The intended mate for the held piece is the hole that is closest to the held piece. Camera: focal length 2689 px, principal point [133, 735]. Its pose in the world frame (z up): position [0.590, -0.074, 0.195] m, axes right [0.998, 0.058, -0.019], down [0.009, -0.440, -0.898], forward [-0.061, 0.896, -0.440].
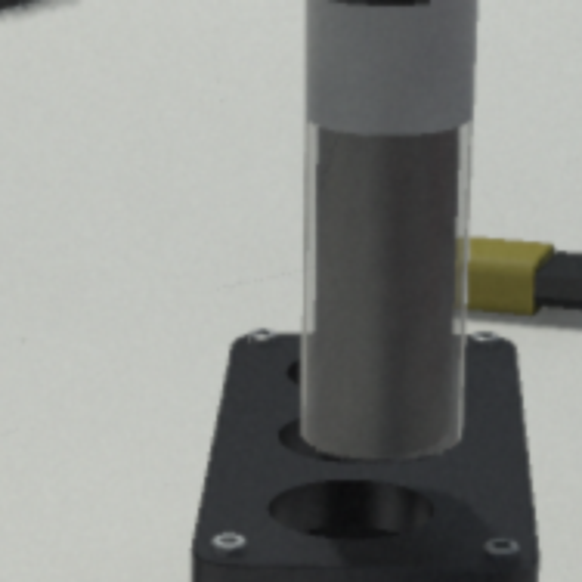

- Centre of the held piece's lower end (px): [381, 438]
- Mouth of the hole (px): [351, 508]
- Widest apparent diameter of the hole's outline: 165 px
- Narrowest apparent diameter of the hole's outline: 60 px
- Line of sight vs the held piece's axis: 70°
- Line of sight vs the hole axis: 69°
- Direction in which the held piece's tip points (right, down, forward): [0.02, 0.90, 0.44]
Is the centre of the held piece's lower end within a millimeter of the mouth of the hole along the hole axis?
No
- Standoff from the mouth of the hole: 0.9 cm
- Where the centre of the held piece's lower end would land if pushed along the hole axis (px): [379, 497]
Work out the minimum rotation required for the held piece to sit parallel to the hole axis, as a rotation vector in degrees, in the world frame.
[0, 0, 0]
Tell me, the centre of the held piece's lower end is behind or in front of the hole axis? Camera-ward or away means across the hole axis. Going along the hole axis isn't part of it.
Behind
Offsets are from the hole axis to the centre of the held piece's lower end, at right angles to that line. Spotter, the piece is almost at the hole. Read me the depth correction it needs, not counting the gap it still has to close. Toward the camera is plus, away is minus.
+5 mm
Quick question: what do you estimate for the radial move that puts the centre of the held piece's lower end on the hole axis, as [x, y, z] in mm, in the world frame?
[-4.3, -4.4, 0.0]
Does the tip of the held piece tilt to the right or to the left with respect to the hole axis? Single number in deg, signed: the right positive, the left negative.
0
